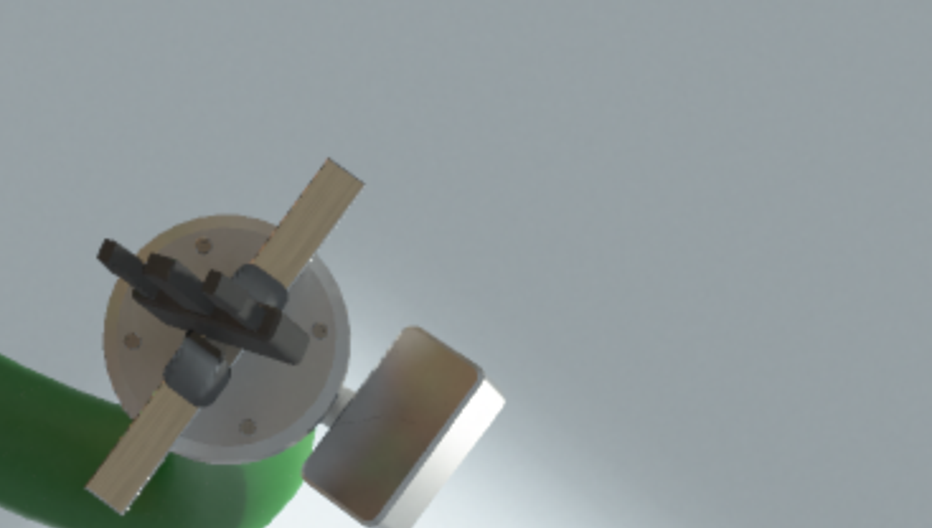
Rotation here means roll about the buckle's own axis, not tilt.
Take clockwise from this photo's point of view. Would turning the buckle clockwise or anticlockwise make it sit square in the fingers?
clockwise
